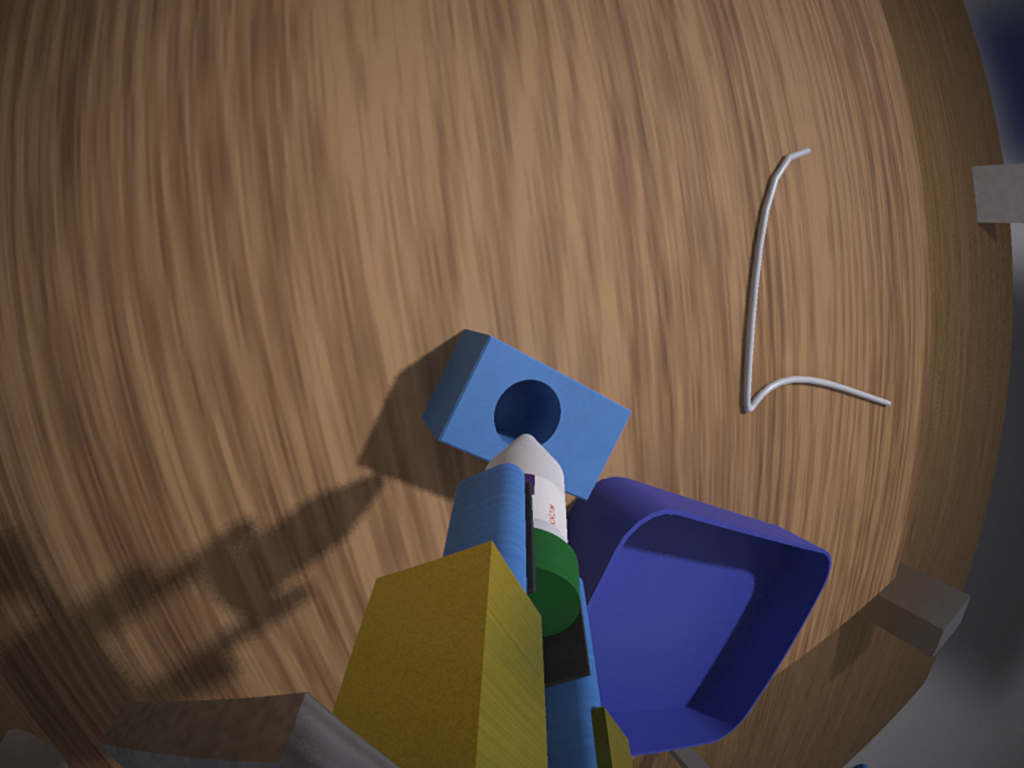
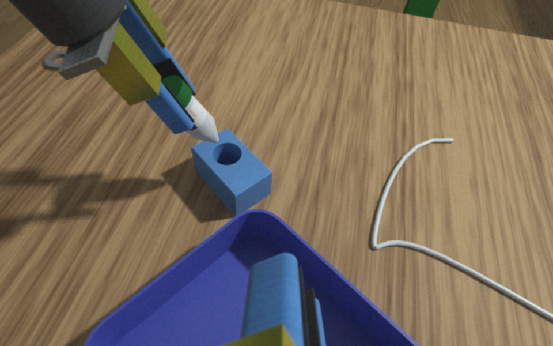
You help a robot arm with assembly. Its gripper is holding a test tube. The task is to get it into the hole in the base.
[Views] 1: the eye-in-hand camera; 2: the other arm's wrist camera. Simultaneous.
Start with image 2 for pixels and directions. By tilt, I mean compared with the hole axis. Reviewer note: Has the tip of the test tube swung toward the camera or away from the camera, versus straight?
The tip has swung 3.1° away from the camera.
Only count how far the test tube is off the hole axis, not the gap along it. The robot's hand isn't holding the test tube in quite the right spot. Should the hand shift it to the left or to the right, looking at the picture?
It should shift it to the right.
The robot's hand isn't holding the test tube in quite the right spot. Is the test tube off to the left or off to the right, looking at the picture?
It's off to the left.
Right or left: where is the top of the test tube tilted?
left
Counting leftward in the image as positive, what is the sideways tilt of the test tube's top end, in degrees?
27.6°
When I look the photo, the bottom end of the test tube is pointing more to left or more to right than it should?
right
